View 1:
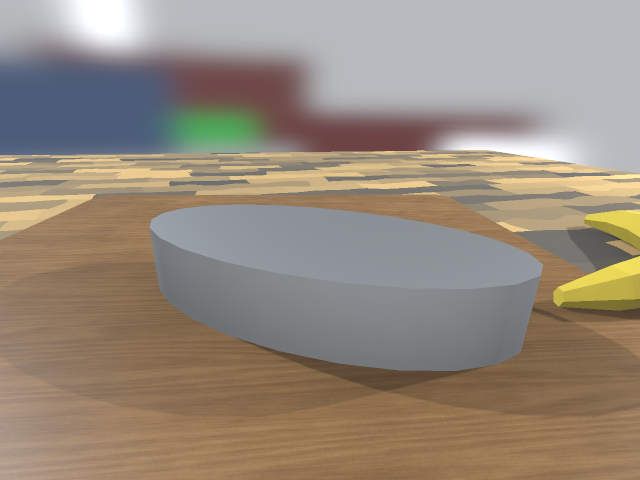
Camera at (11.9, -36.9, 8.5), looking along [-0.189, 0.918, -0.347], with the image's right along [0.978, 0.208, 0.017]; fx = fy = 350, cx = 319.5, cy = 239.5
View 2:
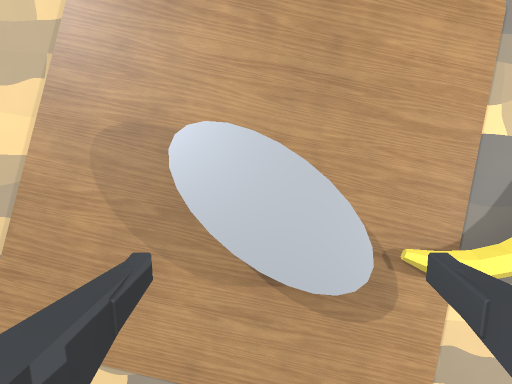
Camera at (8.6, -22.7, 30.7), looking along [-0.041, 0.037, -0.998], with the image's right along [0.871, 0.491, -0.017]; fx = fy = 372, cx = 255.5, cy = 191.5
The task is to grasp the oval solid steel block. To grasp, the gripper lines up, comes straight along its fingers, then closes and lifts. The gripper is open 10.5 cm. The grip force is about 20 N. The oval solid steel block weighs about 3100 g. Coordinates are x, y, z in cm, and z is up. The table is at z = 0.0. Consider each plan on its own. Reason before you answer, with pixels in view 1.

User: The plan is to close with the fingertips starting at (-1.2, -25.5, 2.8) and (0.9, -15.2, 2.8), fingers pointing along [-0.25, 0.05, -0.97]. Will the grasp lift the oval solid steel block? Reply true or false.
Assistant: Open fingertips: (71, 249) and (226, 198)
Their height above the table: 2.8 cm
Way in: clear.
The fingers overlap it by 0.6 cm from their tips.
They meet a corner or a slope.
That's too steep for friction to hold.
Answer: false

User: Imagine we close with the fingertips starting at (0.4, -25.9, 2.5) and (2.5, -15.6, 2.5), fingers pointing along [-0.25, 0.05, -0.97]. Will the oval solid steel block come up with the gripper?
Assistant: Open fingertips: (99, 263) and (247, 205)
Their height above the table: 2.5 cm
Way in: clear.
The fingers overlap it by 0.9 cm from their tips.
They meet a corner or a slope.
That's too steep for friction to hold.
Answer: No
